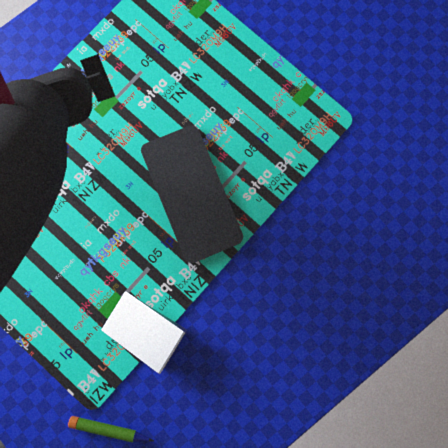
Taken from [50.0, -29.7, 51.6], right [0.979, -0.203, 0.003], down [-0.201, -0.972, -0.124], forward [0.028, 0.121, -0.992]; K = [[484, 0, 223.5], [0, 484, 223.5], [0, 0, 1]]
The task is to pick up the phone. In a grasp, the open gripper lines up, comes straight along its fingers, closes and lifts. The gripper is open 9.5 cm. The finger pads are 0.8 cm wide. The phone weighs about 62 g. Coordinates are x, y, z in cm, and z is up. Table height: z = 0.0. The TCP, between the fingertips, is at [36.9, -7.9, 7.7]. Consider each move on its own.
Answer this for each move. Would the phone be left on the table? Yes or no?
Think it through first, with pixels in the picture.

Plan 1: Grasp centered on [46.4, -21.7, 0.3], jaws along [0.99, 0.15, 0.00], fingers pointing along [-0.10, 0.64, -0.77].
Open fingertips: [132, 232] and [215, 202]
Their height above the table: 0.3 cm
Way in: a finger hits the phone at [220, 210].
Answer: Yes

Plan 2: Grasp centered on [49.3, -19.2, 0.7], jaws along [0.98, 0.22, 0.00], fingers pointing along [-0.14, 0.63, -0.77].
Open fingertips: [155, 206] and [236, 170]
Their height above the table: 0.7 cm
Way in: clear.
The fingers overlap it by 0.5 cm from their tips.
Width at the pads: 6.7 cm
Once gripped, the pads press on it head-on.
Weight: about 62 g
Center of mass: [191, 193]
The pads can hold that.
Answer: No
